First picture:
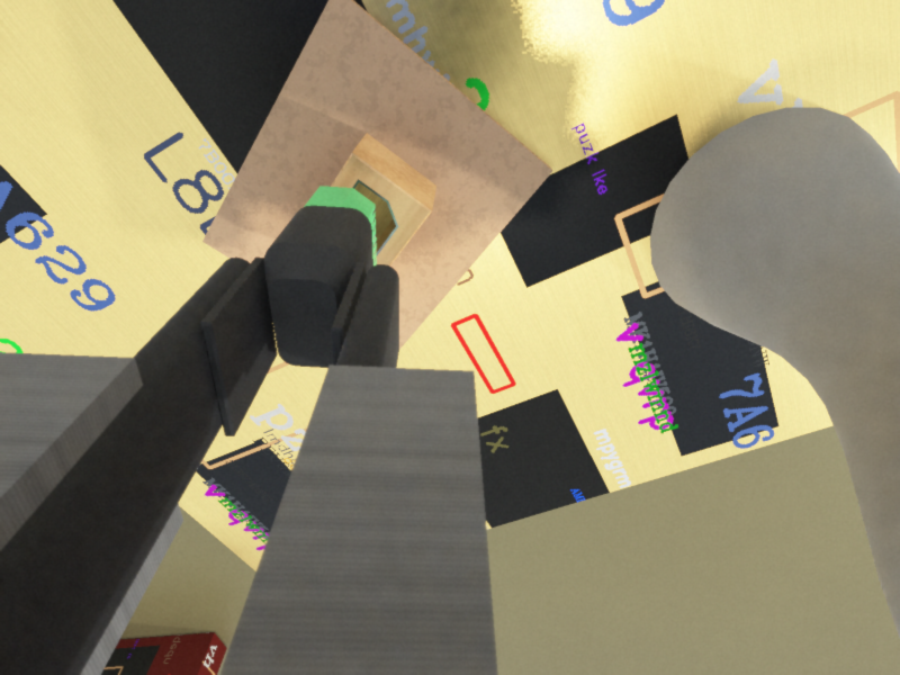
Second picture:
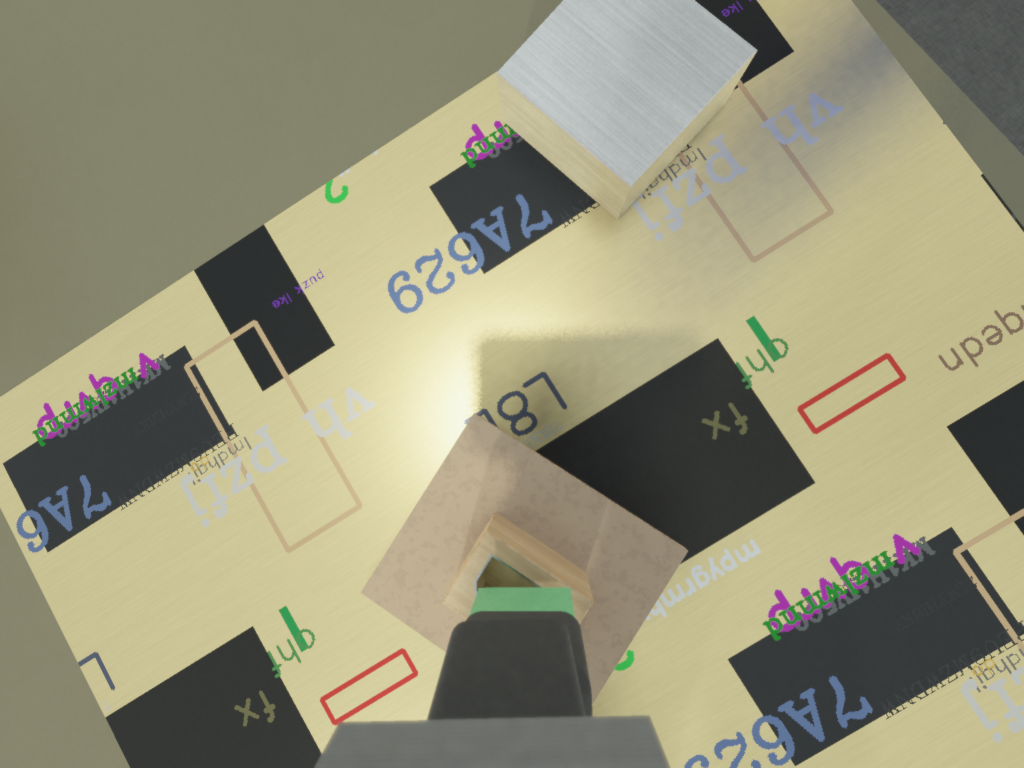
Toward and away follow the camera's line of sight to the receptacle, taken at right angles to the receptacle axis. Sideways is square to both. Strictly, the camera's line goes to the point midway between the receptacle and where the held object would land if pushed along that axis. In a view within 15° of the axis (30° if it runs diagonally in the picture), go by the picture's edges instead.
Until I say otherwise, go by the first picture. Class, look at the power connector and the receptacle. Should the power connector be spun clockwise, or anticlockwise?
clockwise

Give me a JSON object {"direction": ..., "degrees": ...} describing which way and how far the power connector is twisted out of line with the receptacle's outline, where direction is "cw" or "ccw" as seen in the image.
{"direction": "ccw", "degrees": 34}

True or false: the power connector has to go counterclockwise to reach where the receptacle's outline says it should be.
False.

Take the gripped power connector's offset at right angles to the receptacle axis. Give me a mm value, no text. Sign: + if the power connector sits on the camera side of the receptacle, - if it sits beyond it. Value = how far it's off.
2

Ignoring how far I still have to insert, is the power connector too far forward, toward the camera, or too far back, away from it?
It's too far forward.

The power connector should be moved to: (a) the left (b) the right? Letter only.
b

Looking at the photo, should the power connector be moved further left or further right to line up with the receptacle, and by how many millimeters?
Further right, 1 mm
